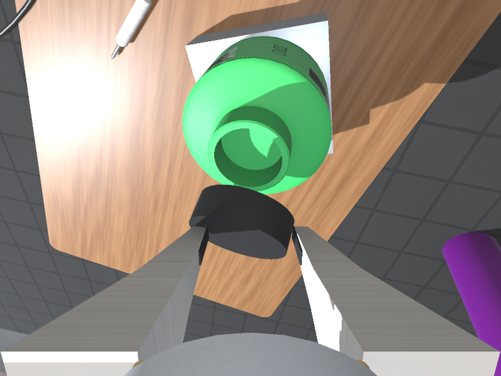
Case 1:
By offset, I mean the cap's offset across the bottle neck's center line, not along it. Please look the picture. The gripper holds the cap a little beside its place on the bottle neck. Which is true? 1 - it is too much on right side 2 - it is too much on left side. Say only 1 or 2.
1
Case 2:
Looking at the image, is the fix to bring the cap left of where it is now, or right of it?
The fix is to bring it left.
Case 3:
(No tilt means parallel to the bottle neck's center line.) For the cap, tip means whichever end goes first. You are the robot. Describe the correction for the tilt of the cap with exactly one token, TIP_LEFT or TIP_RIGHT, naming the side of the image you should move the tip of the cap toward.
TIP_LEFT
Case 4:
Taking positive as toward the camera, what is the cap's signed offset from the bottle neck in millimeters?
-16.2 mm
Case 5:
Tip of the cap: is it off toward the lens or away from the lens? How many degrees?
Toward the lens, 25°
